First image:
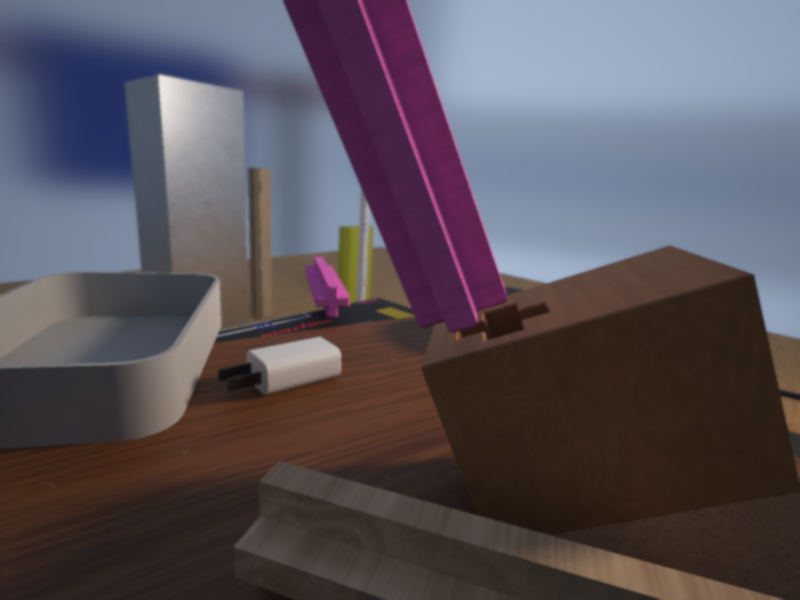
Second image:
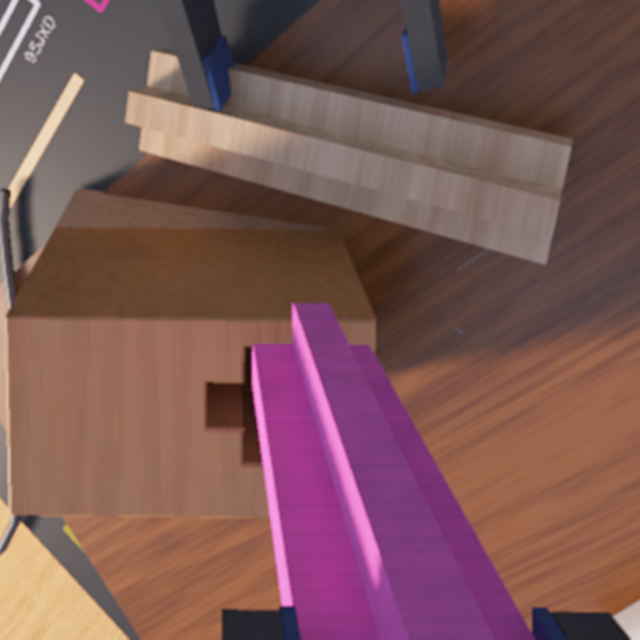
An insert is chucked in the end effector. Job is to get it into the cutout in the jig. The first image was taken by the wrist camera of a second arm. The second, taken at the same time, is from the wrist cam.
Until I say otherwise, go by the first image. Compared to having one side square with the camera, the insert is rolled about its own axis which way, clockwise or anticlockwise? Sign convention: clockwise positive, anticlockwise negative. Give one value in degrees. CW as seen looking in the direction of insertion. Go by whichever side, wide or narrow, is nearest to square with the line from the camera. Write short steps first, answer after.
Across its tip, its midline runs from (425, 323) to (503, 299)
Square to the camera, that would run from (425, 325) to (502, 297)
So it's rolled about 7° clockwise
So: 7
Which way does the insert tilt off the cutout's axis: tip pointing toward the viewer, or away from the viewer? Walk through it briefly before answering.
If it were straight, the insert would be seen about 75° from end-on
It's seen about 67° from end-on
Its tail end leans 75 - 67 = 8° toward the viewer, so its tip points away from the viewer
So: Away
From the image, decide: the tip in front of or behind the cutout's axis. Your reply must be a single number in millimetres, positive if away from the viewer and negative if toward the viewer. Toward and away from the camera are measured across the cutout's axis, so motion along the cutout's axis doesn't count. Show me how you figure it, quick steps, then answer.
The first image: tip at (463, 311), cutout at (501, 320)
The second image: tip at (310, 360), cutout at (267, 406)
Let g be the gap along the axis, d the offset away from the first image's camera, and s the offset to the right in the first image
s ≈ -9.9 mm
In the first image it looks 5.4 mm out along the axis: 0.96 g + 0.3 d + 0.01 s = 5.4
In the second image it looks -8.5 mm out along the axis: 0.5 g + 0.87 d - 0.03 s = -8.5
Solving: g = 10.8 mm, d = -16.3 mm
So: -16.3
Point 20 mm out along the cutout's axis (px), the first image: (482, 262)
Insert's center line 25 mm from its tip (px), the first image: (433, 231)
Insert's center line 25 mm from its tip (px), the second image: (325, 405)
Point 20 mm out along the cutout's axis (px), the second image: (273, 457)
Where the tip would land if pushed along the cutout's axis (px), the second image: (305, 337)
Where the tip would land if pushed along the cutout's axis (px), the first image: (475, 346)
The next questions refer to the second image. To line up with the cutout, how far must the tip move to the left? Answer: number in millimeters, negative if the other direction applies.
11.4
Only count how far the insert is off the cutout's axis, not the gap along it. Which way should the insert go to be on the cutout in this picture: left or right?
left
